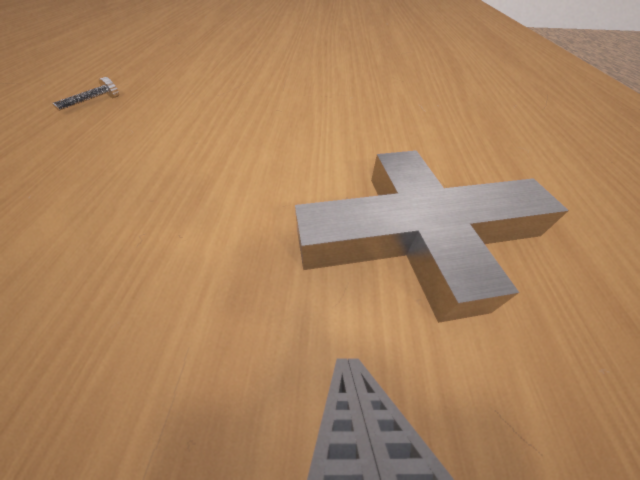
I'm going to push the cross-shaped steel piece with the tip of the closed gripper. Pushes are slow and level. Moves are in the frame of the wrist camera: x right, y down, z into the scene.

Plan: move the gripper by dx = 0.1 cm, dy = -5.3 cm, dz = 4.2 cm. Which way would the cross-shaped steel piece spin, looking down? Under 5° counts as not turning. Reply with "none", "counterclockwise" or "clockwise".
clockwise
